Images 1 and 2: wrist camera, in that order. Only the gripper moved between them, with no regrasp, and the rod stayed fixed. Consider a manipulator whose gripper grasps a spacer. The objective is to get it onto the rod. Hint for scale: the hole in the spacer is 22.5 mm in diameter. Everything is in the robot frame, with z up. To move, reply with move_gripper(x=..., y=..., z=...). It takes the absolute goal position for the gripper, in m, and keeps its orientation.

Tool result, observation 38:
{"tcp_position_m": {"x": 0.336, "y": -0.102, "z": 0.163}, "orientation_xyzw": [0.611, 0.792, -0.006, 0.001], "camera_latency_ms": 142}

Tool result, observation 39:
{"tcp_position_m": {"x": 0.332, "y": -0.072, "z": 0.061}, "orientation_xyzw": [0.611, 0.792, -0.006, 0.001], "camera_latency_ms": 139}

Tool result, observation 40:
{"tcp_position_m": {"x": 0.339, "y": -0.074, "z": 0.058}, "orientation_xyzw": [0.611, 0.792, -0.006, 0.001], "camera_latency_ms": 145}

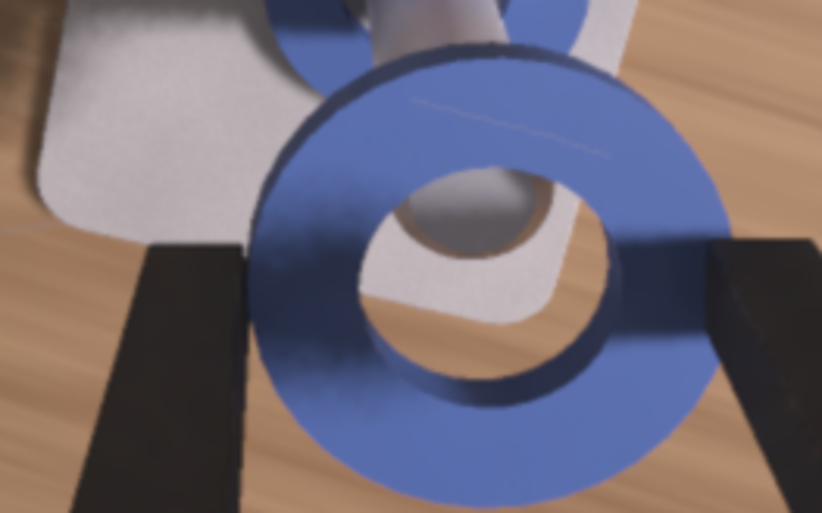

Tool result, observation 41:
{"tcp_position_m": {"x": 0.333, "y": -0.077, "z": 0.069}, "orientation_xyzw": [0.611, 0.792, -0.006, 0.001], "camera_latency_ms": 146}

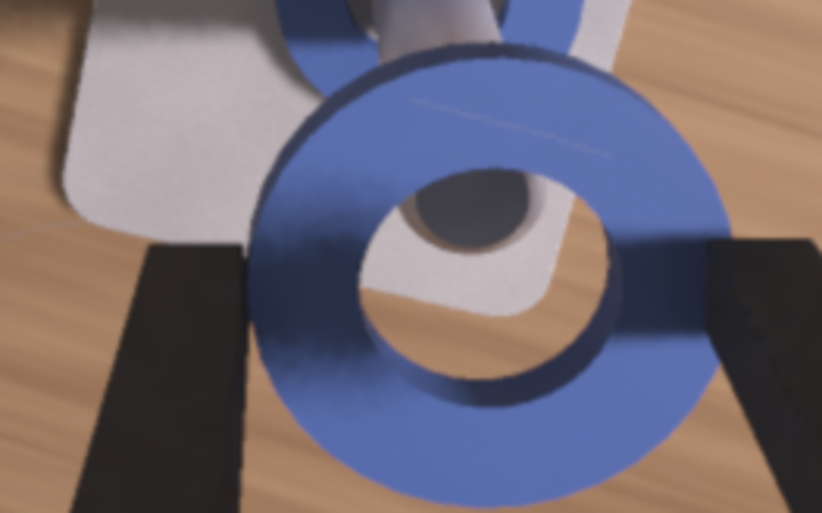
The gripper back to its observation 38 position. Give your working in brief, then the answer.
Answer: Now at {"x": 0.333, "y": -0.077, "z": 0.069}
Move by {"x": 0.003, "y": -0.025, "z": 0.094}
x: 0.333 + 0.003 = 0.336
y: -0.077 - 0.025 = -0.102
z: 0.069 + 0.094 = 0.163
Final answer: move_gripper(x=0.336, y=-0.102, z=0.163)
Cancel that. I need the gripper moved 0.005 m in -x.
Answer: move_gripper(x=0.328, y=-0.077, z=0.069)
